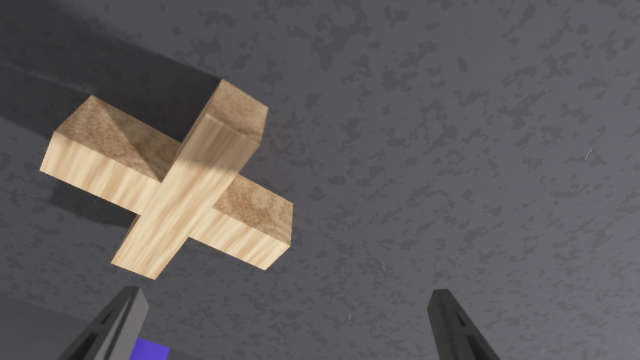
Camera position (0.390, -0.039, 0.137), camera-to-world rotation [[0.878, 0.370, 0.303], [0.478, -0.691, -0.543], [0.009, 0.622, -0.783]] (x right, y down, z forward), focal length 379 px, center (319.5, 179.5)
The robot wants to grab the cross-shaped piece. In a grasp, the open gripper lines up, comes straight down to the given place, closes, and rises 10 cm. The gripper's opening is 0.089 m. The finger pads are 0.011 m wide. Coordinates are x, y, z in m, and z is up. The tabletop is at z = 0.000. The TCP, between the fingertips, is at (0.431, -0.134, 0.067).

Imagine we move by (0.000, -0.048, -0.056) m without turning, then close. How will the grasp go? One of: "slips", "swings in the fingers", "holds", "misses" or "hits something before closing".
hits something before closing

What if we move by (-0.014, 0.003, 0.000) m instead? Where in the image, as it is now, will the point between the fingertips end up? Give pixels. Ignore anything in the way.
(249, 278)

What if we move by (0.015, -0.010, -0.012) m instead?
(316, 295)

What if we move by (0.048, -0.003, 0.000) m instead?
(407, 339)
